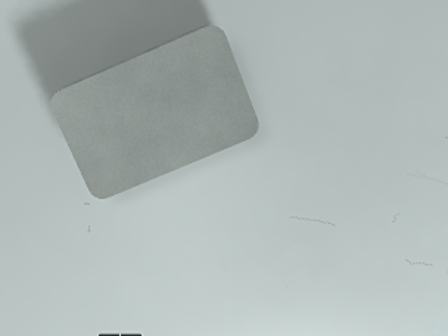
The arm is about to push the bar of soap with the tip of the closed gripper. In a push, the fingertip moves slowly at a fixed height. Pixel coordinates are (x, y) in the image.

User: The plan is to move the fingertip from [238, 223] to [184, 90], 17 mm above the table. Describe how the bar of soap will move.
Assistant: It slides, and turns counterclockwise by about 35° (seen from above).
